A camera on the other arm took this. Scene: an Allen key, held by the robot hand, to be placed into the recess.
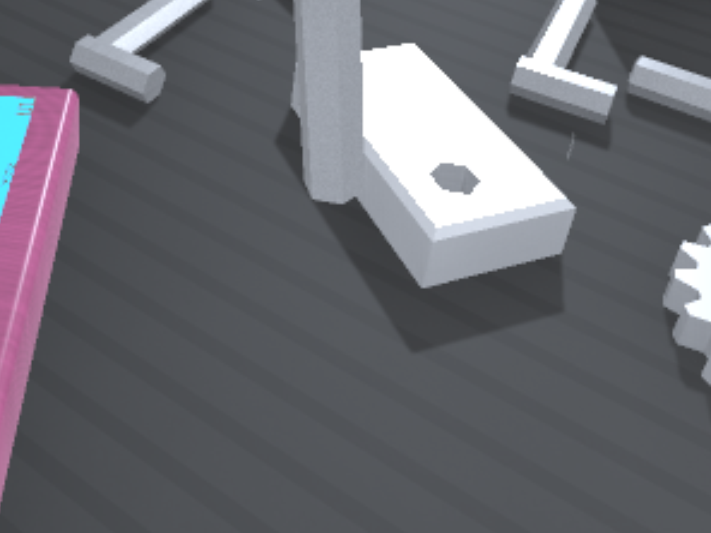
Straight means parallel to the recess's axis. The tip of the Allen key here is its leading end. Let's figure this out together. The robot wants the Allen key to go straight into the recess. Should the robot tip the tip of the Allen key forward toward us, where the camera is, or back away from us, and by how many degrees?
Back away from us, 3 degrees.

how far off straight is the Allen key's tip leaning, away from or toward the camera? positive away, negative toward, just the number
-3°

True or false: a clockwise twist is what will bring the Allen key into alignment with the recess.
False

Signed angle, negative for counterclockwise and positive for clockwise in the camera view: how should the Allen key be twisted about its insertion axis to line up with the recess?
-11°

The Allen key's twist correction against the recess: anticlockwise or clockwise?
The twist correction is anticlockwise.

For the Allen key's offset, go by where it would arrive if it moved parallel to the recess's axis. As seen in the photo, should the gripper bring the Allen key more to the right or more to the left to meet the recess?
It should bring it more to the right.

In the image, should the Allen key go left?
No

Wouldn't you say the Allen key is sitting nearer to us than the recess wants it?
Yes

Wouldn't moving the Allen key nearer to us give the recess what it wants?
No

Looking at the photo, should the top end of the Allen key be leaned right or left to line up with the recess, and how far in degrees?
Right, 9°
